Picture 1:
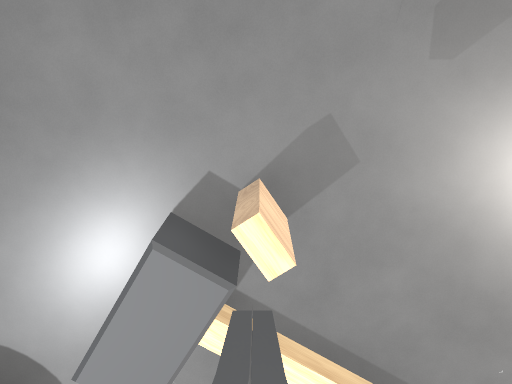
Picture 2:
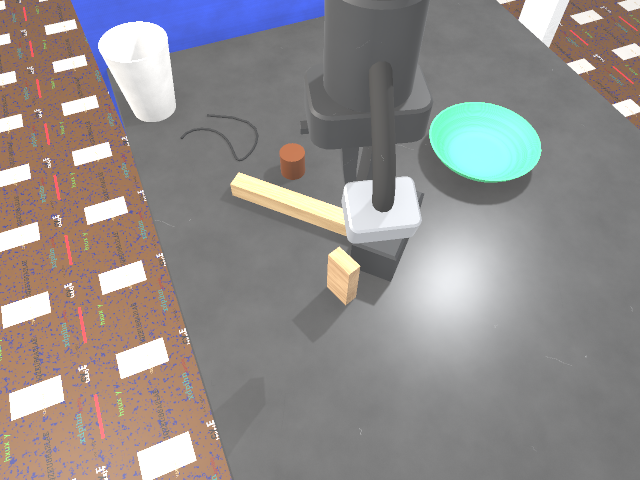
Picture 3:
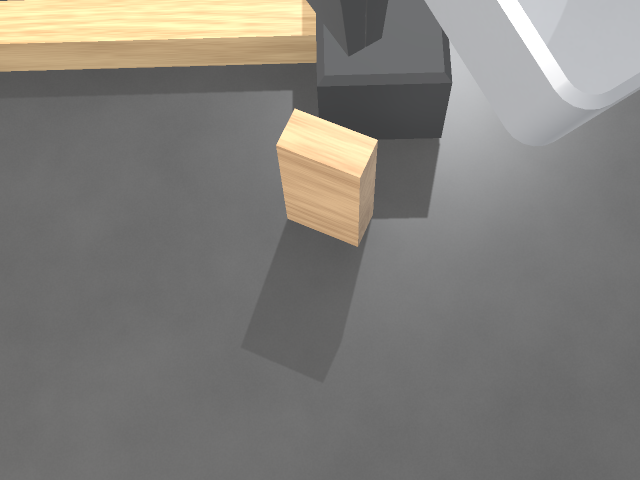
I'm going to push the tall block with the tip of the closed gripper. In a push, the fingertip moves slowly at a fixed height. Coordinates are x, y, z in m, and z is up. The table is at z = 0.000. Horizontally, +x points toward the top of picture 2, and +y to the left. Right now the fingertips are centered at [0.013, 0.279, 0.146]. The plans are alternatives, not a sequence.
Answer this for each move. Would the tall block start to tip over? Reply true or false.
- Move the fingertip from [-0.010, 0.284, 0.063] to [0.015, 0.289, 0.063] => true
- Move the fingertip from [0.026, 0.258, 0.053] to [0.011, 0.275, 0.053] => true
